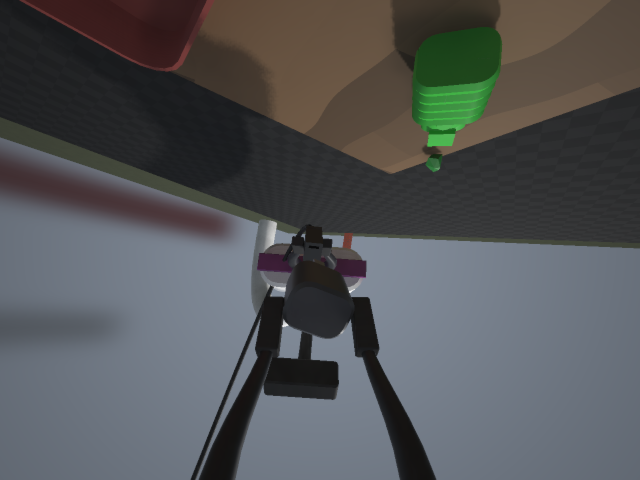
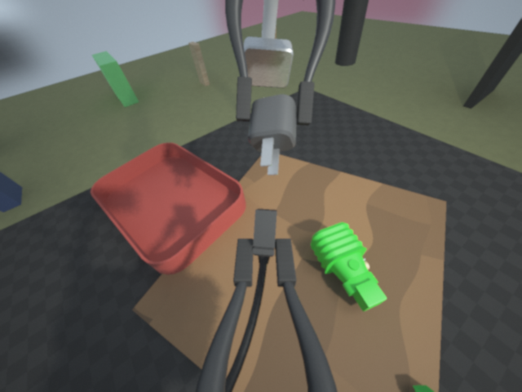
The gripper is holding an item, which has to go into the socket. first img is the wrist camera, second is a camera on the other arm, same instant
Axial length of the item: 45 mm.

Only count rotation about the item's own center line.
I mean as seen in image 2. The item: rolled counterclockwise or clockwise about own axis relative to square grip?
Counterclockwise
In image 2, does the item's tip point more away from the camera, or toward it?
Toward
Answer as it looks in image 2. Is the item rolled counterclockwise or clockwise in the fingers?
Counterclockwise
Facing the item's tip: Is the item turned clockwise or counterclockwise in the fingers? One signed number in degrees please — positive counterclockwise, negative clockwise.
23.4
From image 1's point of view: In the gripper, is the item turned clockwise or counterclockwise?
Clockwise
